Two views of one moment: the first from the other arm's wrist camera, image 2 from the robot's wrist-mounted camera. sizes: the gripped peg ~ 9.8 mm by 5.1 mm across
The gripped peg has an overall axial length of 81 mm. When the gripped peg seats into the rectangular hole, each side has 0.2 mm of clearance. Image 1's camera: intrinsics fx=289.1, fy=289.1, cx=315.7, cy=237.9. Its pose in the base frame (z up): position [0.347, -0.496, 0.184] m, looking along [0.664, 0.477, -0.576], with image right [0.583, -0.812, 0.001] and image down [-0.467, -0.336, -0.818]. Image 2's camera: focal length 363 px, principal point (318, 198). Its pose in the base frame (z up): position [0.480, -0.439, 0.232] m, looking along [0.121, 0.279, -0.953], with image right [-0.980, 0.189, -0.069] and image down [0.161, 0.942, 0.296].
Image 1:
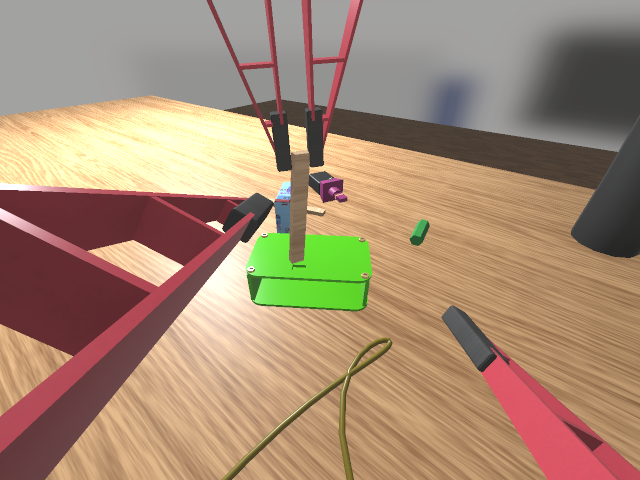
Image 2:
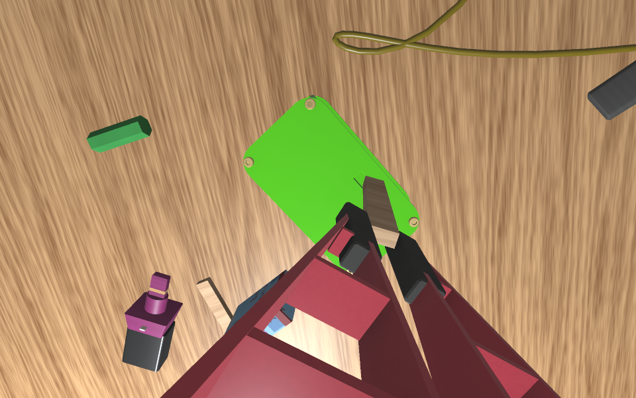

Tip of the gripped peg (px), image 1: (296, 260)
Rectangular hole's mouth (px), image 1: (299, 267)
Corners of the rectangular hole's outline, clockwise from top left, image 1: (293, 264), (306, 265), (305, 270), (292, 269)
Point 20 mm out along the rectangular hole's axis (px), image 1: (298, 246)
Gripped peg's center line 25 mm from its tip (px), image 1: (297, 232)
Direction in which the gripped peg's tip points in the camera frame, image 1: [-0.07, 0.81, 0.58]
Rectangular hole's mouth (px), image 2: (363, 181)
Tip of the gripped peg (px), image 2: (373, 182)
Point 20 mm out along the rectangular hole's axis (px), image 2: (365, 191)
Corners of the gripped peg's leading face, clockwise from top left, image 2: (365, 175), (383, 180), (380, 189), (362, 184)
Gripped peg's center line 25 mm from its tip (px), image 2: (374, 194)
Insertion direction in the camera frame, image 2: [0.07, -0.30, 0.95]
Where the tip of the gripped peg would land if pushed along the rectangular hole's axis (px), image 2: (371, 177)
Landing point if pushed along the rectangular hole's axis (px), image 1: (297, 271)
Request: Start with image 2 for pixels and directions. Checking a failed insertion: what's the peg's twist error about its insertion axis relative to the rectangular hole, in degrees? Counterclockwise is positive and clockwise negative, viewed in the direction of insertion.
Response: 33°
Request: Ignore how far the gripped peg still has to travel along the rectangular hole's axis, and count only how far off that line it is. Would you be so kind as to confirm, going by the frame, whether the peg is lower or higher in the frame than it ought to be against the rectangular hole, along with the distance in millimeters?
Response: Higher, 2.5 mm
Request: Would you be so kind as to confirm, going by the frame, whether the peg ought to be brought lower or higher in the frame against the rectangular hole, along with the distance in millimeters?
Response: Lower, 2.5 mm
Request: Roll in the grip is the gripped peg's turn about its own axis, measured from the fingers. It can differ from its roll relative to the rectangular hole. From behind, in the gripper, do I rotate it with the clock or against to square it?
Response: with
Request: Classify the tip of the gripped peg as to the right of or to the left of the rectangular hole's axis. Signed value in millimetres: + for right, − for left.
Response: 4.2
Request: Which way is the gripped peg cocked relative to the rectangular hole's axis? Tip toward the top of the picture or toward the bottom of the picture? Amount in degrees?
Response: 3° down
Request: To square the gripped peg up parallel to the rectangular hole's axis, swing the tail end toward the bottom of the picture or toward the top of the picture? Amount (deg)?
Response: 3° down
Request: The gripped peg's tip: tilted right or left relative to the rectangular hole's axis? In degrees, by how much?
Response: 3° right
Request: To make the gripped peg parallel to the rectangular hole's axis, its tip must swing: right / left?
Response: Left
